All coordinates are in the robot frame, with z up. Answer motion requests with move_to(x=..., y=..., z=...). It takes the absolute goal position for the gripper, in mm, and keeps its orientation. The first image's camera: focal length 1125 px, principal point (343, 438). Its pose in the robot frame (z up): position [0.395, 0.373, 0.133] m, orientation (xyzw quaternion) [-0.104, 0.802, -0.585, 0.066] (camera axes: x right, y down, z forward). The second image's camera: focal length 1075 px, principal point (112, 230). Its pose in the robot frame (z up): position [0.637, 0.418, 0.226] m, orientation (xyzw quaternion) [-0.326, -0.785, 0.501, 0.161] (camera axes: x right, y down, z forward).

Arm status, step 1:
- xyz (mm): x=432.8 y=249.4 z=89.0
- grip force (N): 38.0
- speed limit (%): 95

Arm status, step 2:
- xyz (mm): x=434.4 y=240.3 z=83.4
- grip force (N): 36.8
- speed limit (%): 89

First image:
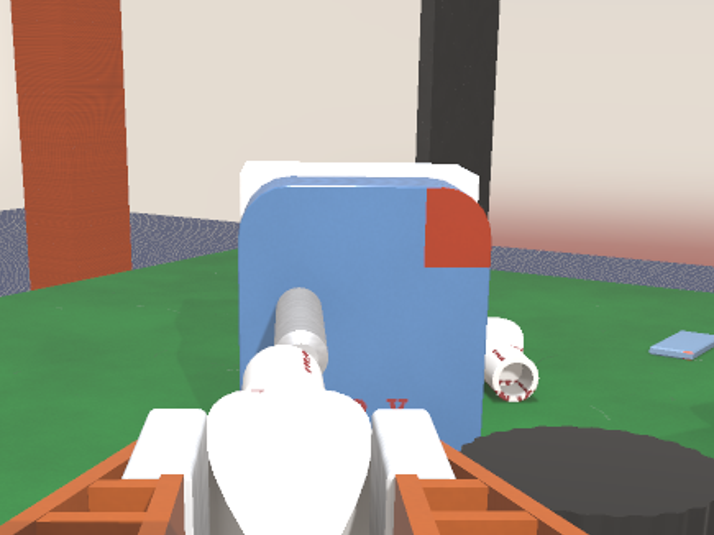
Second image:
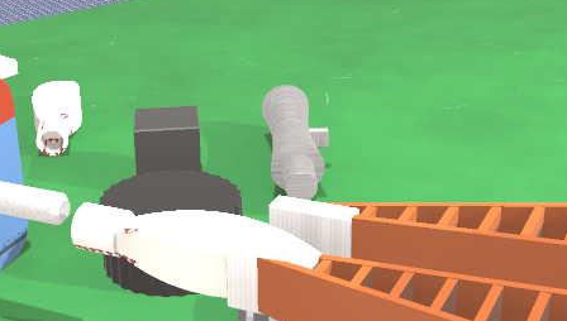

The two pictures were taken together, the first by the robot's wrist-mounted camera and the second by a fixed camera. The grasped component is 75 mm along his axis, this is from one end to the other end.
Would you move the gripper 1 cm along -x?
move_to(x=424.4, y=240.3, z=83.4)
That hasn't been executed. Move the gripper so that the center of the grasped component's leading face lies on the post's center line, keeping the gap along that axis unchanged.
move_to(x=431.3, y=239.4, z=85.7)
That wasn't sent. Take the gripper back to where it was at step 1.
move_to(x=432.8, y=249.4, z=89.0)
